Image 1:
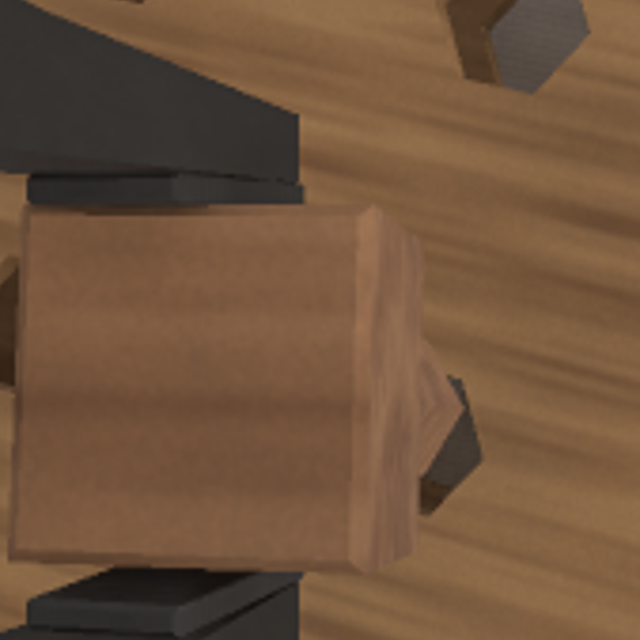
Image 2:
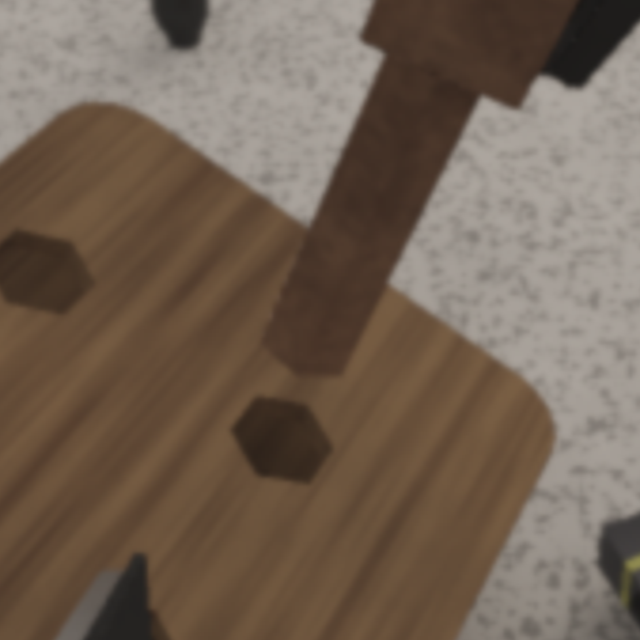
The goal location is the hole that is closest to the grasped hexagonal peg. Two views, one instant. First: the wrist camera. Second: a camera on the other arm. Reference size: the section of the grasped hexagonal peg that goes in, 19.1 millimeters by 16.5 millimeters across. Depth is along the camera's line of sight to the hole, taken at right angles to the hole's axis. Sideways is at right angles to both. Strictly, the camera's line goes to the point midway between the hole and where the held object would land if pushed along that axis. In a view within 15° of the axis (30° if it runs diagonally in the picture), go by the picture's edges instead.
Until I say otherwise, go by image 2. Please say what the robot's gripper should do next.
Swing the grasped hexagonal peg's tail end 5° to the right and 7° nearer to the camera, pivoting on its leading end. Twist it 14° clockwise, as seen from its tail end. Move the grasped hexagonal peg 6.0 mm to the right and 3.3 mm nearer to the camera. Then guide it straight in.
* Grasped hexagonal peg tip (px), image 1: (387, 406)
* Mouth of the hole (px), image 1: (406, 437)
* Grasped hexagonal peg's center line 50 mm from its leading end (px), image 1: (313, 398)
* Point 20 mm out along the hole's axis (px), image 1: (363, 447)
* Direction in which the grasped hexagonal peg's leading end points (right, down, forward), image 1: [0.15, 0.10, 0.98]
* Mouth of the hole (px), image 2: (282, 439)
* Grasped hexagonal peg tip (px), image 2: (306, 343)
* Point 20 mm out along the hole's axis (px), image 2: (318, 384)
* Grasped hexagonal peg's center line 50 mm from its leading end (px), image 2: (402, 138)
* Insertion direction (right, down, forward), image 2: [-0.43, 0.57, 0.70]
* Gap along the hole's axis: 24.3 mm
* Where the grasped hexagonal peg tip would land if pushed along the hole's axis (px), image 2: (263, 412)
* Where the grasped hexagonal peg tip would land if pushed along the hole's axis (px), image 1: (437, 398)
